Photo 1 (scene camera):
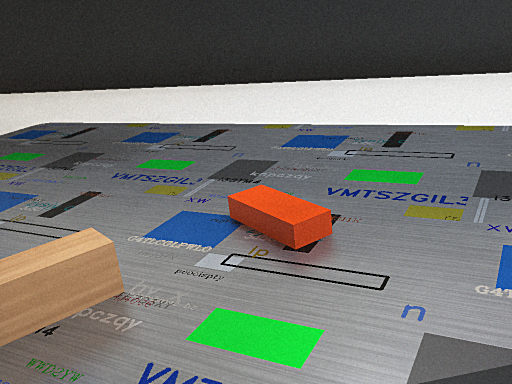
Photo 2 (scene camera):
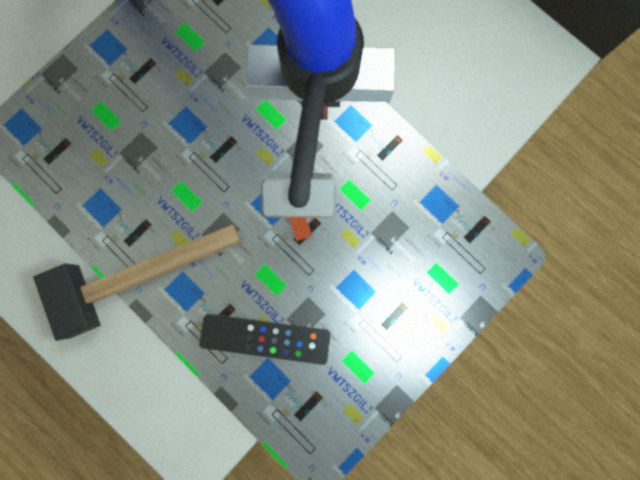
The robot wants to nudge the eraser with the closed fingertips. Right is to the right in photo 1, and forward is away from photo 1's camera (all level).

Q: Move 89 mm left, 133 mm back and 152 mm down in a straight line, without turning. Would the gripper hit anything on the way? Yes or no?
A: No
